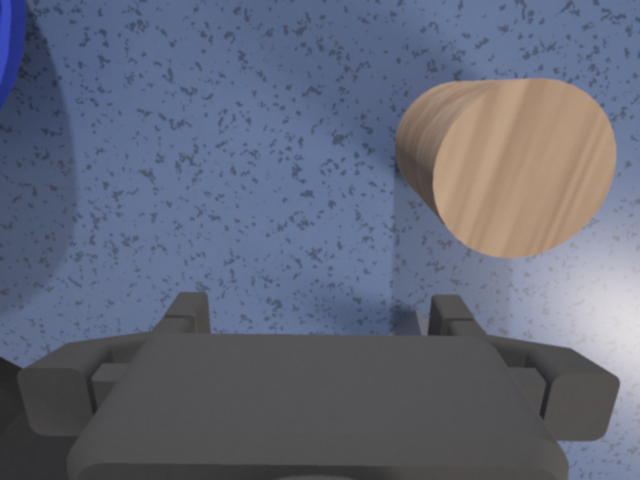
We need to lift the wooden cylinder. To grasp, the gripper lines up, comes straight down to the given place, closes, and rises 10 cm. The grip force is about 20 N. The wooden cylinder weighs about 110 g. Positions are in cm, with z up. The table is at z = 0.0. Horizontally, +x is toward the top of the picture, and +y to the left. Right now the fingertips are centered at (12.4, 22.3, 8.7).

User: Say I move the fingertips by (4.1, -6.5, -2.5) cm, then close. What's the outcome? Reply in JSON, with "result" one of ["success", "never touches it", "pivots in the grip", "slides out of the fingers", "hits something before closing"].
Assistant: {"result": "success"}

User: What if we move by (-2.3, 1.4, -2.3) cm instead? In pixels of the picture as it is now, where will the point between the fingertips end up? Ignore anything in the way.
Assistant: (283, 337)

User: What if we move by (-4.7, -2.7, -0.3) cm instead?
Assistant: (392, 425)
